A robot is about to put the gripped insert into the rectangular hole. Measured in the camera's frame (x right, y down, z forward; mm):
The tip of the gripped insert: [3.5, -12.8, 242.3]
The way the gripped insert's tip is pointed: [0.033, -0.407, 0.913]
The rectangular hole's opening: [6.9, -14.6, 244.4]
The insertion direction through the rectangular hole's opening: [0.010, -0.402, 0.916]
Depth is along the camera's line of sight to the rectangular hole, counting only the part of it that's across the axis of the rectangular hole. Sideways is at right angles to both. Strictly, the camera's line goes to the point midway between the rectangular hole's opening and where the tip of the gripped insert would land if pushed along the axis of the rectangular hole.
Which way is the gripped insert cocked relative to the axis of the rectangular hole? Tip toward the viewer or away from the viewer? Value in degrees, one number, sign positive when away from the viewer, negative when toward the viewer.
0
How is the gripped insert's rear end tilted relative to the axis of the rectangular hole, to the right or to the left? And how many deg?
Left, 1°
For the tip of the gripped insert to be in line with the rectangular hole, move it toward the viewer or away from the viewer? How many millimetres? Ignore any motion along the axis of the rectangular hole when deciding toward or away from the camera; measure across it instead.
Toward, 0.6 mm
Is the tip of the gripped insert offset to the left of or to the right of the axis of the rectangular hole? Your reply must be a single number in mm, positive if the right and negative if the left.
-3.5
